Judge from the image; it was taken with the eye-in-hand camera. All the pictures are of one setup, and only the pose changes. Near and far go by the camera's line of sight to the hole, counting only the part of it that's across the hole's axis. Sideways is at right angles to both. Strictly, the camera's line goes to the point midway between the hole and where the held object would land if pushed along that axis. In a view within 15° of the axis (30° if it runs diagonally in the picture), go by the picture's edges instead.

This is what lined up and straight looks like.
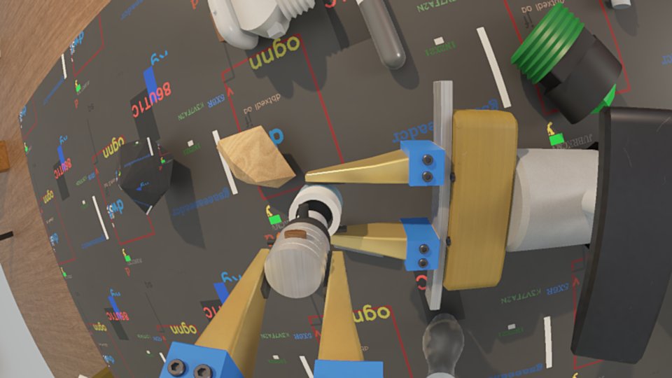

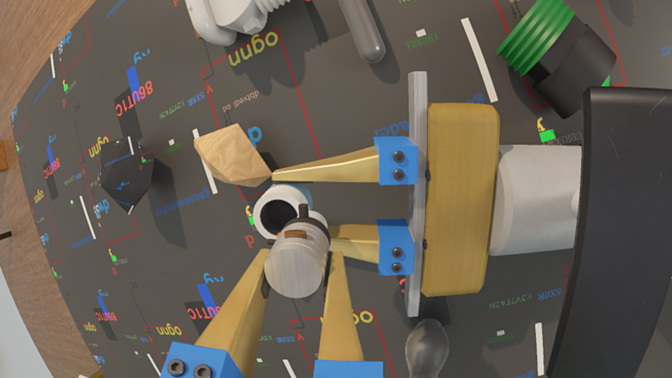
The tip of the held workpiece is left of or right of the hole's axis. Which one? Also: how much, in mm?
Right, 15 mm
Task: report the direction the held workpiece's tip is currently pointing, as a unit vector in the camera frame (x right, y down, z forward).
[0.09, -0.28, 0.96]

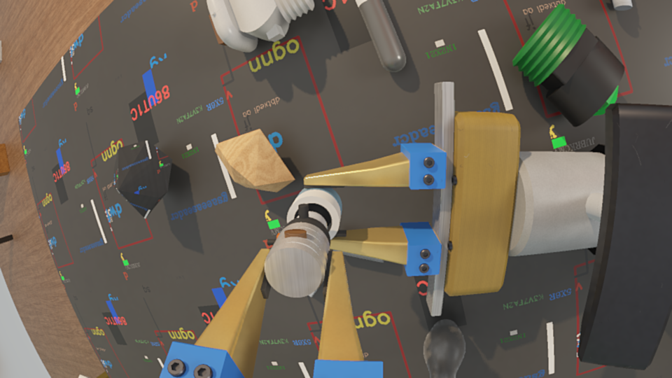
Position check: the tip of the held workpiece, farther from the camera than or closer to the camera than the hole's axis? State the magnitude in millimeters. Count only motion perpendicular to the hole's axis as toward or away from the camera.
0 mm
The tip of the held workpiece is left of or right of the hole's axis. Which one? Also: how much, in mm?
0 mm
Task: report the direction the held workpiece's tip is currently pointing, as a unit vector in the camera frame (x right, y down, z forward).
[0.08, -0.26, 0.96]

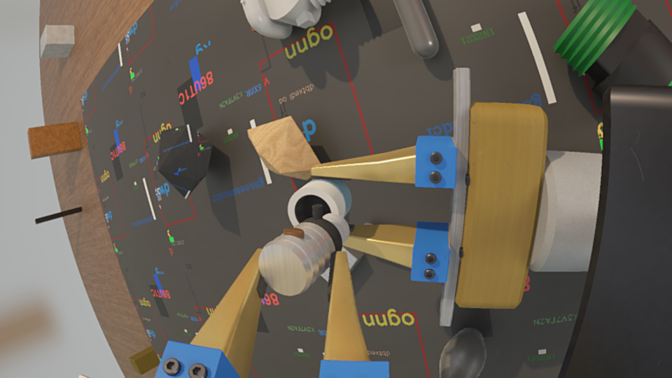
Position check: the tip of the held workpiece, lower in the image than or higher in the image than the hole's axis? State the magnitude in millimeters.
Lower, 5 mm
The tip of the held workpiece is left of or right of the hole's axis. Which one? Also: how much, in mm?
Right, 11 mm
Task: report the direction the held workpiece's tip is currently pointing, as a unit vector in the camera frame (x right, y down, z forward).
[0.42, -0.23, 0.88]

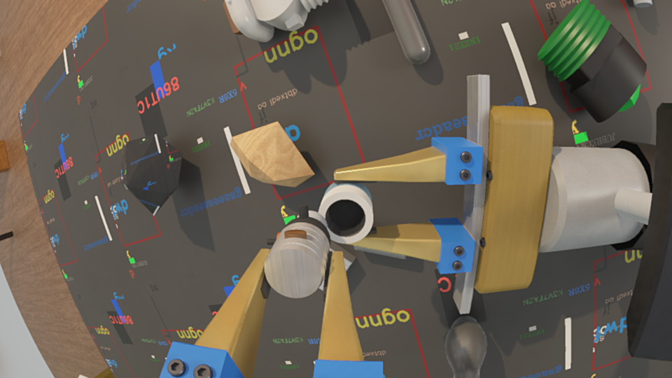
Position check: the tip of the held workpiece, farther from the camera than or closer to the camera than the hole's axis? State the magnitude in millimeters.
Farther, 7 mm
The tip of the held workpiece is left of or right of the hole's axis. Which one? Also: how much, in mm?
Left, 14 mm
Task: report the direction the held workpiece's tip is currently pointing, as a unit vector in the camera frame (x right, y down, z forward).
[0.09, -0.28, 0.96]

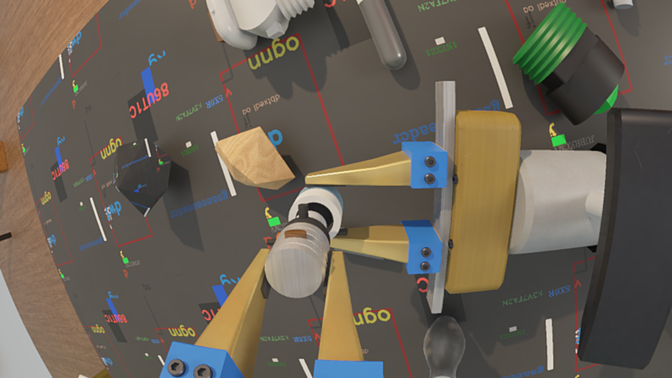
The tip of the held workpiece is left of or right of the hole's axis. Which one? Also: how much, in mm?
Left, 1 mm
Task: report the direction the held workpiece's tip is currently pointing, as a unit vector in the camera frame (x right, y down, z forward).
[0.08, -0.27, 0.96]

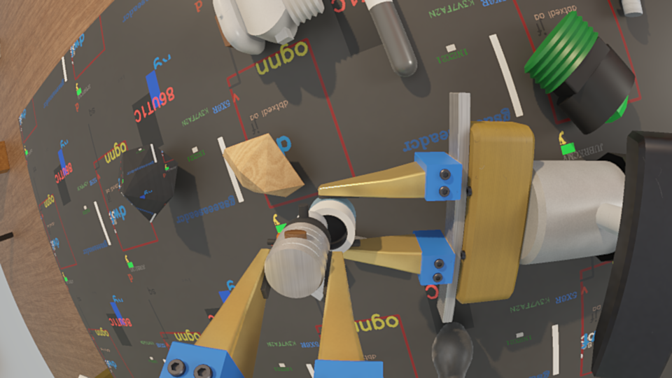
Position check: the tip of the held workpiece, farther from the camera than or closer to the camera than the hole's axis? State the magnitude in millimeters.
Closer, 3 mm
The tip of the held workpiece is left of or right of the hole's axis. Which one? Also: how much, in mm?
Left, 9 mm
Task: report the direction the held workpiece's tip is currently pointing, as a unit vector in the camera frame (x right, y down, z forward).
[0.09, -0.28, 0.96]

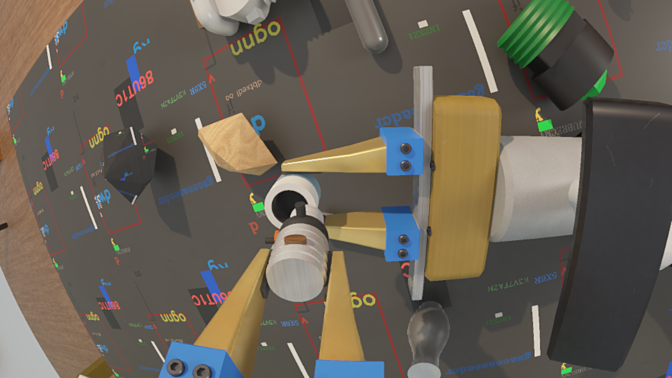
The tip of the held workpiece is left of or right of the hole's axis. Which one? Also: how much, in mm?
Right, 9 mm
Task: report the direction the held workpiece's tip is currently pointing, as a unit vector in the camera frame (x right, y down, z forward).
[0.03, -0.41, 0.91]
